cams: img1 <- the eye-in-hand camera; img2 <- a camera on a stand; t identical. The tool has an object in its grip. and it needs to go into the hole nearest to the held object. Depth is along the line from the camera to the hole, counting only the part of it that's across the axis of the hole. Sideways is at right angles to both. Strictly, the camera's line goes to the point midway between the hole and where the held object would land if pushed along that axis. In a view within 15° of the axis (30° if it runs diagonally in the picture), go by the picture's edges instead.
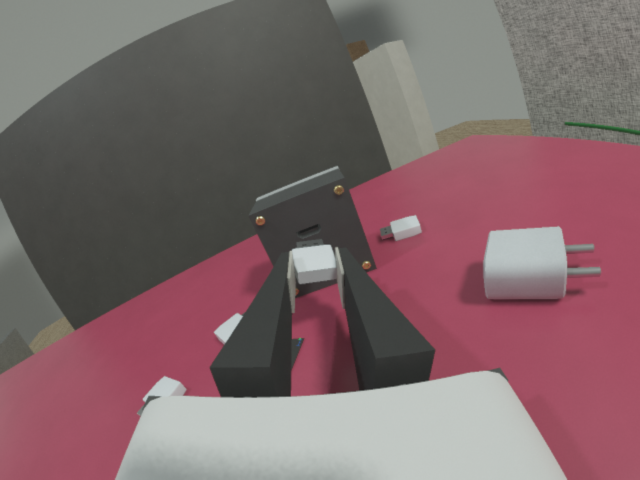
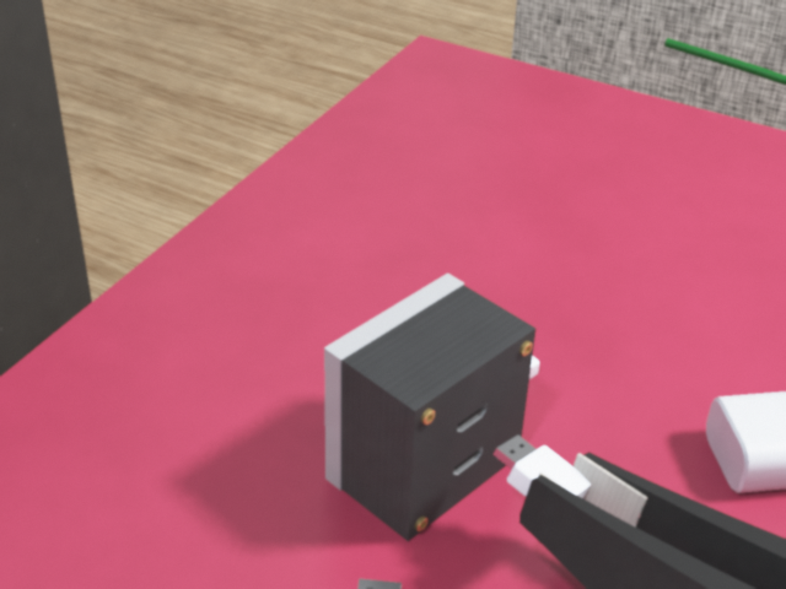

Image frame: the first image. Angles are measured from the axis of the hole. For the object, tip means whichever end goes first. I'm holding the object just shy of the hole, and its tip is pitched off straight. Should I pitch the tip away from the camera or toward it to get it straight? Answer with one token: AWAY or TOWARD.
AWAY
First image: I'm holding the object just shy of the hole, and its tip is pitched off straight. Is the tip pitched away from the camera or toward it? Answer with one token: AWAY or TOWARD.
TOWARD
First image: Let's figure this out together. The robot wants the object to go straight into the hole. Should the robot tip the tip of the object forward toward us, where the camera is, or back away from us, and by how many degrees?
Back away from us, 9 degrees.
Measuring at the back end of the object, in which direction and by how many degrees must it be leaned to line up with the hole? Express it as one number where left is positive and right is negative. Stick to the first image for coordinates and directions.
+6°
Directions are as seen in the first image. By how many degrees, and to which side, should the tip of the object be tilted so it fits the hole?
6° to the right
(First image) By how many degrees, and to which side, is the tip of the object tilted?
6° to the left
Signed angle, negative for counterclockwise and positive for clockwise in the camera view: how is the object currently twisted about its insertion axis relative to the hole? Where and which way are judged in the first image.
18°
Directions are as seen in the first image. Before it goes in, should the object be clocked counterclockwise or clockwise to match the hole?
counterclockwise
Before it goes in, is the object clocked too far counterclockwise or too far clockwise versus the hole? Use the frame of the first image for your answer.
clockwise
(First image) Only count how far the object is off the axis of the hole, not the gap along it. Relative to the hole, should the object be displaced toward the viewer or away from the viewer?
Toward the viewer
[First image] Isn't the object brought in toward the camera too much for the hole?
No
